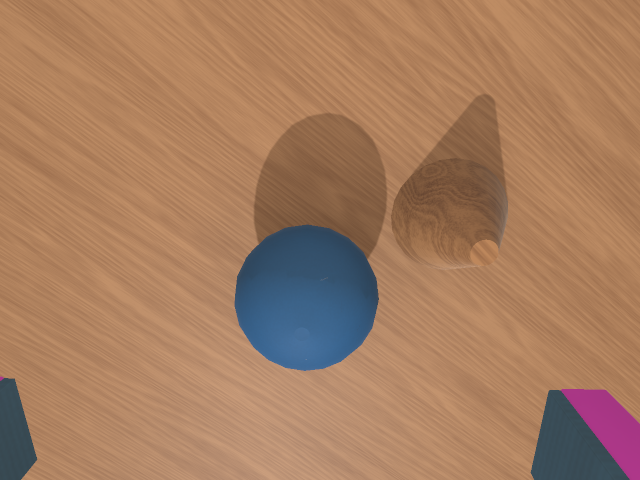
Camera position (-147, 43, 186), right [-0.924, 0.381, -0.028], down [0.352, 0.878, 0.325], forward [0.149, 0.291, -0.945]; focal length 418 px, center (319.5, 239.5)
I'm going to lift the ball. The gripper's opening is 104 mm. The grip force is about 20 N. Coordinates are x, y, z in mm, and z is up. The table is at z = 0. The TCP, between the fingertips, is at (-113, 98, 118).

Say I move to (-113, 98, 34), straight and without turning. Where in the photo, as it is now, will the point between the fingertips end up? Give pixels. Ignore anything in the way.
(304, 266)

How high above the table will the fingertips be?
34 mm

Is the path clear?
No
